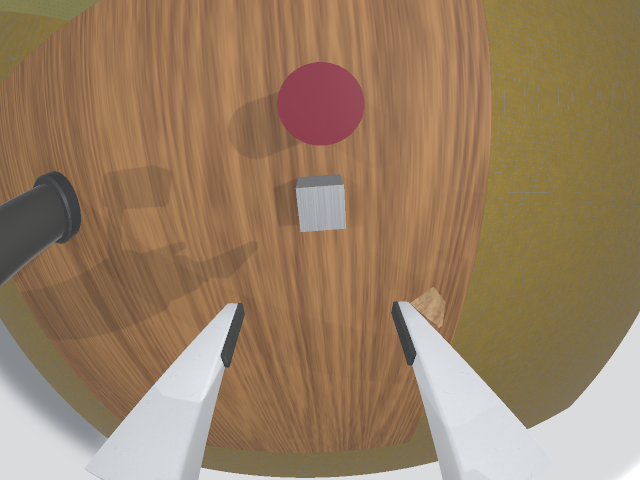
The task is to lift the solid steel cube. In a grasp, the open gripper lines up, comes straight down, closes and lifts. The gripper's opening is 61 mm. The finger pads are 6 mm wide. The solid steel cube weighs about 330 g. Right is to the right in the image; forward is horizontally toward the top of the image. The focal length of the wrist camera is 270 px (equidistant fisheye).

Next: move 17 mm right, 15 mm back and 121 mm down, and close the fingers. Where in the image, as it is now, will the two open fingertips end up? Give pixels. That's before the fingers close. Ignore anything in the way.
(300, 224) and (374, 224)

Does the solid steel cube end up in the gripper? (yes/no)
no

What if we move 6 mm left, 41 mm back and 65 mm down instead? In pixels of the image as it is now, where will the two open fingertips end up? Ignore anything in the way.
(265, 291) and (353, 290)

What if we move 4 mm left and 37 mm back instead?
(250, 363) and (372, 362)
